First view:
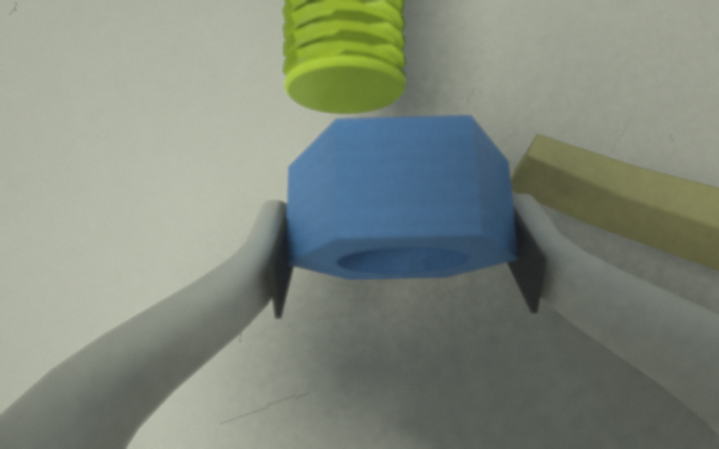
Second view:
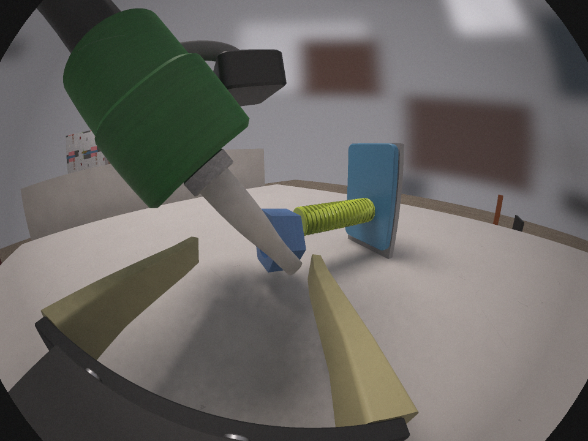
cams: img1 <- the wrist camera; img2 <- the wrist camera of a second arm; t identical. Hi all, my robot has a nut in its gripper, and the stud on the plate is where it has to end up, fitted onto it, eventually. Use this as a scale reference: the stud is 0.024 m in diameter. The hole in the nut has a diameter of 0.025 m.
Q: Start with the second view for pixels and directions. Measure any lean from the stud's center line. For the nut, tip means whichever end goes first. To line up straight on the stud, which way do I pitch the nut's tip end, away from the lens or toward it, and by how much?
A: Toward the lens, 3°
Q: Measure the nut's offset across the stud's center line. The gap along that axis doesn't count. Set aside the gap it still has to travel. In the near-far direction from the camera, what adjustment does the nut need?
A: Move it farther from the camera.
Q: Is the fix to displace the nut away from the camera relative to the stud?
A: Yes
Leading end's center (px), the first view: [398, 162]
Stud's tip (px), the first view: [345, 92]
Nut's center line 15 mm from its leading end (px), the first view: [400, 234]
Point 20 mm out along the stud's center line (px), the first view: [347, 195]
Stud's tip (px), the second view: [298, 221]
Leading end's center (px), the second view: [290, 238]
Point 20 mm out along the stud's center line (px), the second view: [274, 226]
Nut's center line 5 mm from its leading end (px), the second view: [284, 238]
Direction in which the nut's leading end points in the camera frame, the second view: [0.88, -0.03, 0.47]
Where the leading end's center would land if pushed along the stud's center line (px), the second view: [305, 234]
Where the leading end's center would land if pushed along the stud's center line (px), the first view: [396, 106]
